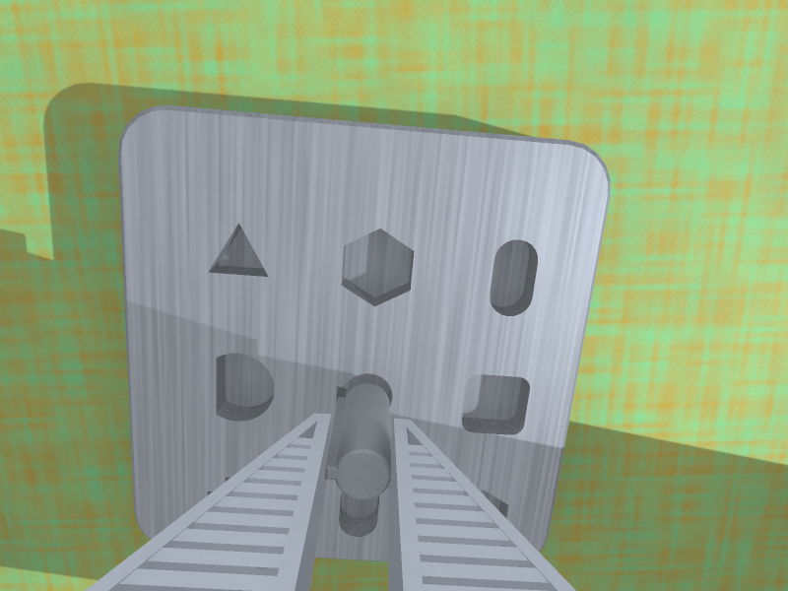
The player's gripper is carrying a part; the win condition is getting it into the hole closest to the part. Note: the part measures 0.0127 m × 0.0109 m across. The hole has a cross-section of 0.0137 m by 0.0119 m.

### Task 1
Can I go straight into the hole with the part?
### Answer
Yes. It's lined up and straight, so guide it straight in.
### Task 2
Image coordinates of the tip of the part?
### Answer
(367, 403)
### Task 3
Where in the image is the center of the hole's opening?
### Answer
(367, 396)
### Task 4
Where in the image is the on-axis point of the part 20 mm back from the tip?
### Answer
(364, 446)
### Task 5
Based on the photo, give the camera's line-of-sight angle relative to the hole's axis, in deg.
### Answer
26
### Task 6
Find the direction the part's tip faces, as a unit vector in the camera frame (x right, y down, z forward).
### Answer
[-0.02, -0.26, 0.96]
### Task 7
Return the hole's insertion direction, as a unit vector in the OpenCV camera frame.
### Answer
[-0.02, -0.26, 0.96]
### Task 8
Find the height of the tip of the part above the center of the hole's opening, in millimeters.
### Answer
4
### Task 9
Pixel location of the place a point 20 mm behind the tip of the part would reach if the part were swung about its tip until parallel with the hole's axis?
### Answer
(364, 446)
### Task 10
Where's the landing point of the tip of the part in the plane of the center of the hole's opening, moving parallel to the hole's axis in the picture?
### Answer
(367, 396)
